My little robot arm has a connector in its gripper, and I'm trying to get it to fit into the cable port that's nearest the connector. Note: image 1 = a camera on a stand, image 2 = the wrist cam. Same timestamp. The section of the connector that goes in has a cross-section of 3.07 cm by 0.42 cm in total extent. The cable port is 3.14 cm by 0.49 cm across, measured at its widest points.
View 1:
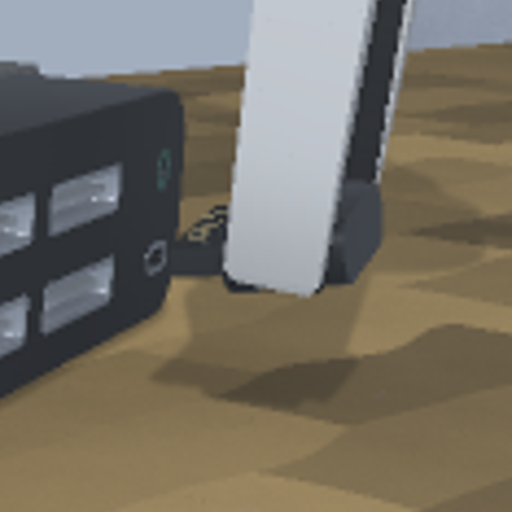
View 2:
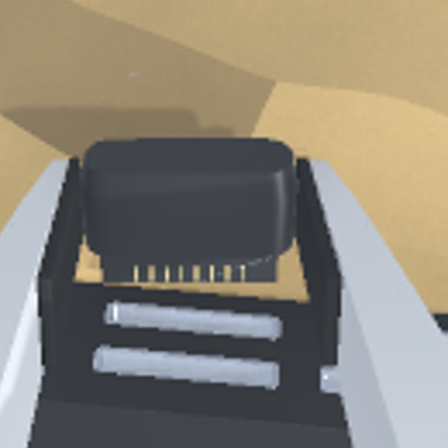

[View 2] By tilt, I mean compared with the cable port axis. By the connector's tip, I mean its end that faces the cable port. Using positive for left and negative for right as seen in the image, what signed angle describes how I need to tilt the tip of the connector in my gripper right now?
3°
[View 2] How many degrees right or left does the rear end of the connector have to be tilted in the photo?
3° right.
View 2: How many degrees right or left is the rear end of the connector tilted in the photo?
3° left.
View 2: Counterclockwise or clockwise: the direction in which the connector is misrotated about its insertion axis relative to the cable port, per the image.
counterclockwise
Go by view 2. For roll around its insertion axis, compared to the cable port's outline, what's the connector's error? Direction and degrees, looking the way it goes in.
Counterclockwise 5°
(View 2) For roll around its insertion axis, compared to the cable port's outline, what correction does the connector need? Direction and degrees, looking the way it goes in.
Clockwise 5°
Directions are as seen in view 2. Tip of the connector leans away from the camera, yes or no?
Yes
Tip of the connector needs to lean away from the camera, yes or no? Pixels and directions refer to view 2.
No
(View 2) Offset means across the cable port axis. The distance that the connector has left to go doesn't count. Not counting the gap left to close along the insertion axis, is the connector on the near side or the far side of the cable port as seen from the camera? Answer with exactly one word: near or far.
far
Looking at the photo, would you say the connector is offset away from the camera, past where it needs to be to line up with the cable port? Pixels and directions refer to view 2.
Yes
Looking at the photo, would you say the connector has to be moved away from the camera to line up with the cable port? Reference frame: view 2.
No
